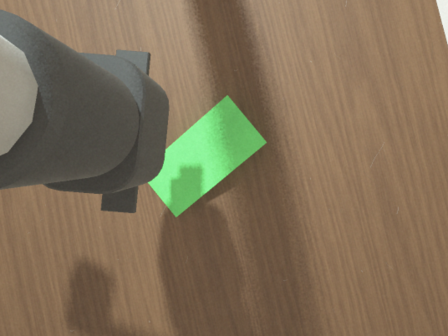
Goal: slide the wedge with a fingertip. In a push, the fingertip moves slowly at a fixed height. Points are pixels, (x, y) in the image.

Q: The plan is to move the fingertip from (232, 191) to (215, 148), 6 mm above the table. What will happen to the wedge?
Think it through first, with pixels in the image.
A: In the image, it goes mostly up.
The center of mass is at (214, 147).
The push's line passes through the center of mass.
Pushing up, through the center of mass, slides it with almost no turn.
Answer: It slides along with almost no turn.
